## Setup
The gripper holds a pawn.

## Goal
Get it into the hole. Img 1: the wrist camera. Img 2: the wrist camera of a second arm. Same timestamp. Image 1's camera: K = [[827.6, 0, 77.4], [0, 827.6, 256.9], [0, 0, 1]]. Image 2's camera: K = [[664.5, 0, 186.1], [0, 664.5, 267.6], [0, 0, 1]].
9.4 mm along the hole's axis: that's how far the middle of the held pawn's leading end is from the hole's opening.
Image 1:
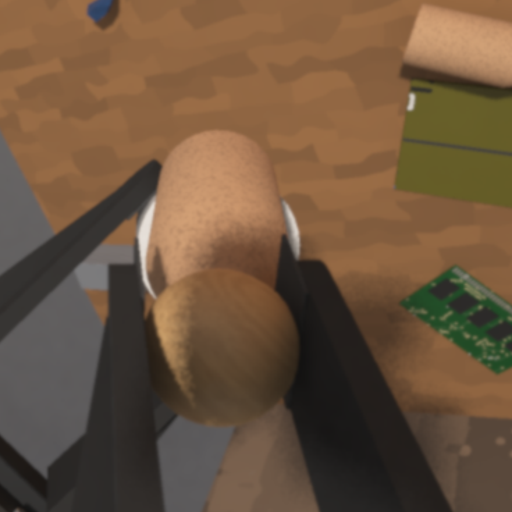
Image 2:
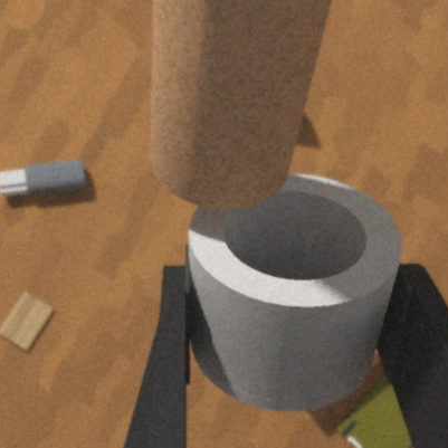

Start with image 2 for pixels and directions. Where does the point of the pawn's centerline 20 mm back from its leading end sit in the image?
(231, 75)
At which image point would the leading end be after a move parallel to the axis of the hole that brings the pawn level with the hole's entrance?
(218, 198)
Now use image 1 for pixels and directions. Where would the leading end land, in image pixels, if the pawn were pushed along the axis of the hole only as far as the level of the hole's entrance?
(213, 179)
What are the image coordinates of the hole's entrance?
(217, 249)
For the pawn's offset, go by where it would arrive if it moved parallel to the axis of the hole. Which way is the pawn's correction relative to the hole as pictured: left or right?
Right
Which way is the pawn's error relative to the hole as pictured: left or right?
Left
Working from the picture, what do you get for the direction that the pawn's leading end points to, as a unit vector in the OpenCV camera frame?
[0.15, -0.42, 0.90]
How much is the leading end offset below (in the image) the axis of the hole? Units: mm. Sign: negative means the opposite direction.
-18
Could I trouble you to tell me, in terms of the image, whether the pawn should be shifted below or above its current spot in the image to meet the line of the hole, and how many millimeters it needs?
Below, 18 mm
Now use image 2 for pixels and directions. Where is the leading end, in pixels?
(219, 159)
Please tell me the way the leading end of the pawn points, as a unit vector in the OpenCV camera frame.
[-0.06, 0.60, 0.79]
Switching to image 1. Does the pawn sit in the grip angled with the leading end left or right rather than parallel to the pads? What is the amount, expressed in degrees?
8 degrees right
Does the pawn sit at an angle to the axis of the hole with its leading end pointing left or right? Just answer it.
Right
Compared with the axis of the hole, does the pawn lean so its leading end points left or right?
Right
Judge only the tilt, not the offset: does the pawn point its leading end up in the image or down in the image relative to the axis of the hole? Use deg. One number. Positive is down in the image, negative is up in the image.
-10
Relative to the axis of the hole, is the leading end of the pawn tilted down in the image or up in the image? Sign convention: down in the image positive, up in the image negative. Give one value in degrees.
-10
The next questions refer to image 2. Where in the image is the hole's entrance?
(293, 232)
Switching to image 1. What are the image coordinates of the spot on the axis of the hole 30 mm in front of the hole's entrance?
(231, 282)
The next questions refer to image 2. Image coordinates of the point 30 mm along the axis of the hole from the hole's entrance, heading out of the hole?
(311, 89)
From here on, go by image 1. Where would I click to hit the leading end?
(216, 185)
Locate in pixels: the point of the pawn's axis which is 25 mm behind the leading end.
(217, 226)
